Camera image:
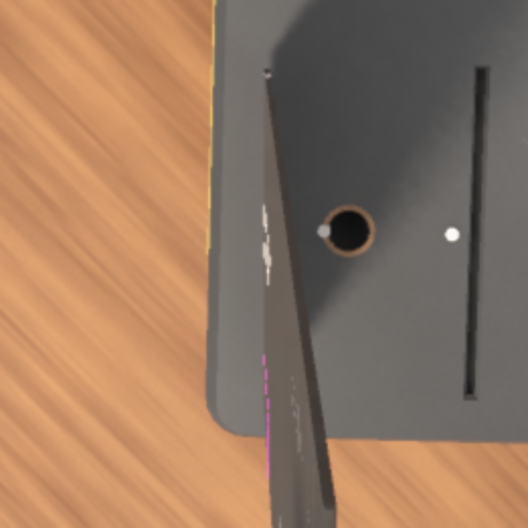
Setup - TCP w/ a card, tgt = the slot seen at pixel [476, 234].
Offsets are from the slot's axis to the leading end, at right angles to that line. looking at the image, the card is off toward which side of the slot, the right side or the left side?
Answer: the left side
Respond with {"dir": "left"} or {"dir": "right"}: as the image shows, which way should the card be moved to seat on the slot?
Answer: {"dir": "right"}
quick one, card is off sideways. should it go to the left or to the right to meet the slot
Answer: to the right
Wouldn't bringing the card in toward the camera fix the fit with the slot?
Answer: No
